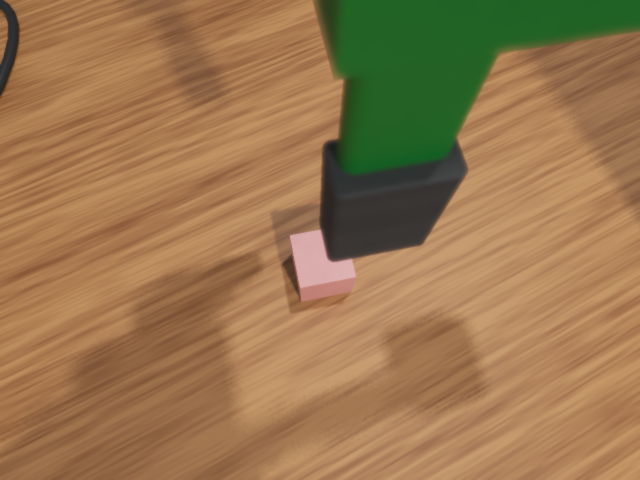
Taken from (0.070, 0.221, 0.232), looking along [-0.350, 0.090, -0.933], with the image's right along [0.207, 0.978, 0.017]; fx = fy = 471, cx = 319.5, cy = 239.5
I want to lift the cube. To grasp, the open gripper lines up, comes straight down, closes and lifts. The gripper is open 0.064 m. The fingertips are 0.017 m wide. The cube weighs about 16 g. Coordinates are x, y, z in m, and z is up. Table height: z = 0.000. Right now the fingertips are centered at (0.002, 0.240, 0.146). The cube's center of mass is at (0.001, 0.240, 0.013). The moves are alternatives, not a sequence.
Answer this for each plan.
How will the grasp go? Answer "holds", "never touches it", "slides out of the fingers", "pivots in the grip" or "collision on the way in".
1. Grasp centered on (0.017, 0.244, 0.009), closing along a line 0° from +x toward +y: holds
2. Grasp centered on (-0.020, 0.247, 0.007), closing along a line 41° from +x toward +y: slides out of the fingers
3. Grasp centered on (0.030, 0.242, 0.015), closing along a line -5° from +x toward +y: collision on the way in
